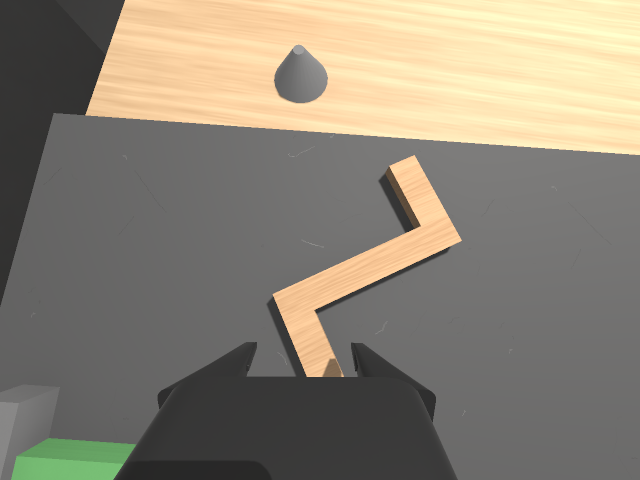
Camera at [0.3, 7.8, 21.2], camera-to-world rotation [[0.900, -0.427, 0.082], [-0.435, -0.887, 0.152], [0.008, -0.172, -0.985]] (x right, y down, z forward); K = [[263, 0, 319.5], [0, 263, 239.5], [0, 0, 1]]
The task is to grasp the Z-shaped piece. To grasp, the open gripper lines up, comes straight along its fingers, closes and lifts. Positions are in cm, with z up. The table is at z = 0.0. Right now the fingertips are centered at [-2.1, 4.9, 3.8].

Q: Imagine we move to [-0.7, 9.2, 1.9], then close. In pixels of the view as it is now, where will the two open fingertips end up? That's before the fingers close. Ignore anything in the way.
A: [257, 274] and [338, 274]

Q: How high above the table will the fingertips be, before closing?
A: 1.9 cm

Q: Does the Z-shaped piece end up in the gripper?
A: No.

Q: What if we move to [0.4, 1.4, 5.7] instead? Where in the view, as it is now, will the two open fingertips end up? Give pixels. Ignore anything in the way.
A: [317, 392] and [425, 392]

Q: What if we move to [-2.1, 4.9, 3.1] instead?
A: [259, 342] and [349, 342]

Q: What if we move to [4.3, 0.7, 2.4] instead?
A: [373, 355] and [459, 355]

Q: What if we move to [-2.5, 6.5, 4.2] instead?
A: [238, 326] and [334, 326]

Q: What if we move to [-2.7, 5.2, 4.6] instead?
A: [243, 348] and [341, 348]

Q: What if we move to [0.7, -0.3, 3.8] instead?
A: [333, 405] and [431, 406]
